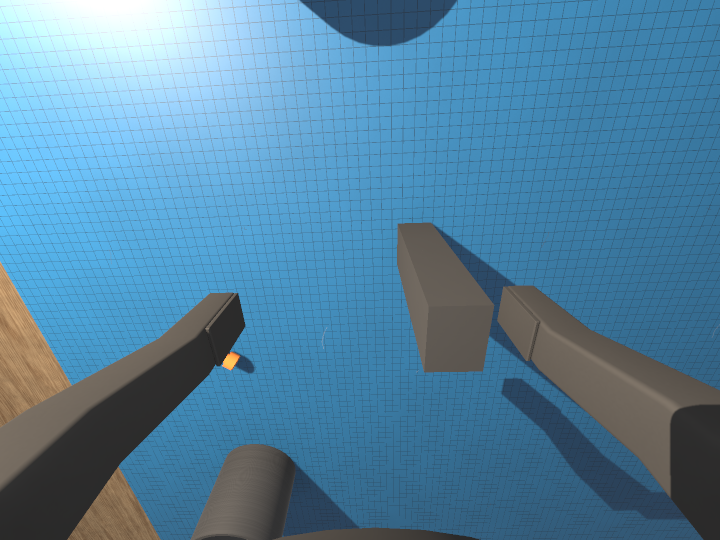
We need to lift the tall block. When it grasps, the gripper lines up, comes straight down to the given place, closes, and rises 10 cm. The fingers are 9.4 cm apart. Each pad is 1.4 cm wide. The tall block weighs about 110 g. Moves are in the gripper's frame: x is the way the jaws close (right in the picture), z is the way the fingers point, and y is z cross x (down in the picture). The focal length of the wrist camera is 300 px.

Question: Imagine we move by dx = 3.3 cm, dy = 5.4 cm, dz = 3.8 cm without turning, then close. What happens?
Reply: The fingers miss it, and close on air.
